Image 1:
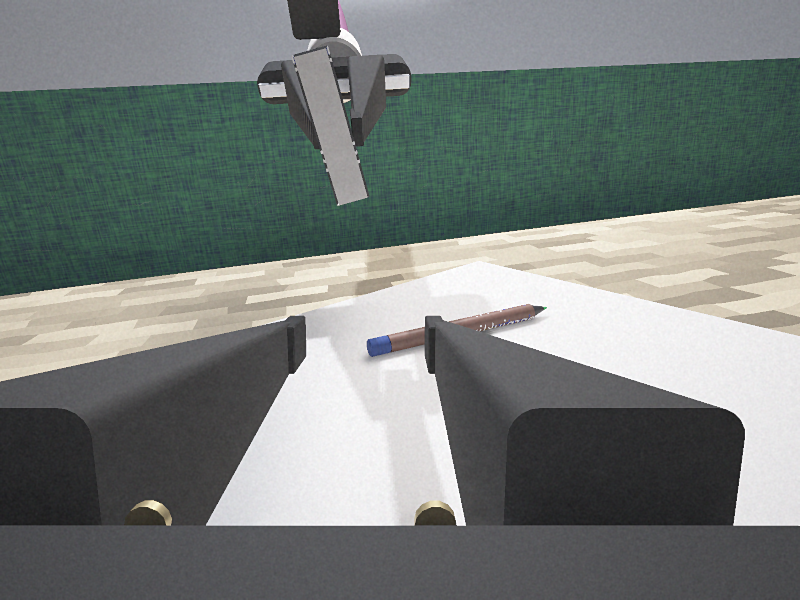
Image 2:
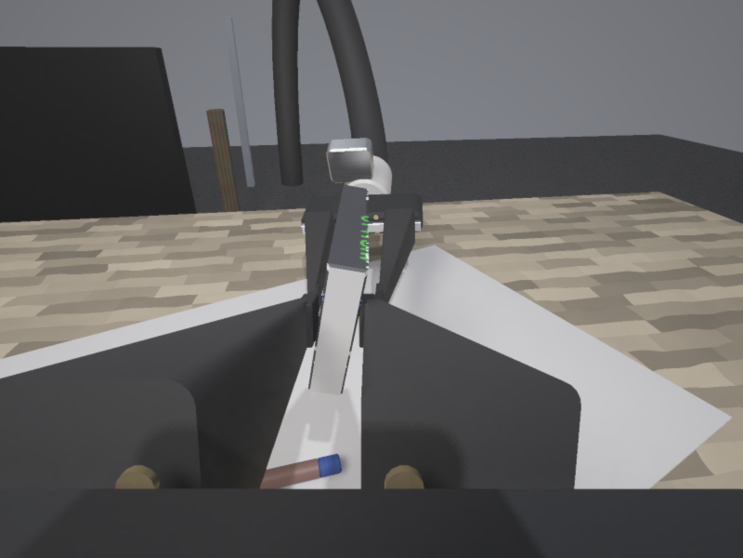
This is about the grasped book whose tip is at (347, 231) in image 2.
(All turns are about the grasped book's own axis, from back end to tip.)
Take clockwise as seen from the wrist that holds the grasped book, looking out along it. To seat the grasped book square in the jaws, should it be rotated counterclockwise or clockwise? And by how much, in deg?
11° counterclockwise

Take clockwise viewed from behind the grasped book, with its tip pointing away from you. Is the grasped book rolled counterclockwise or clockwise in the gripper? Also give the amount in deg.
11° clockwise

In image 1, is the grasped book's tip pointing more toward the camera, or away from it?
toward

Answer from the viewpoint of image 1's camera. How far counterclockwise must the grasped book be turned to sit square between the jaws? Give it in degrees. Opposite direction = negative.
-11

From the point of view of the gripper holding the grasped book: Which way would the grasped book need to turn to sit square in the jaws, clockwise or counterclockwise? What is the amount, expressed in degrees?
11° counterclockwise
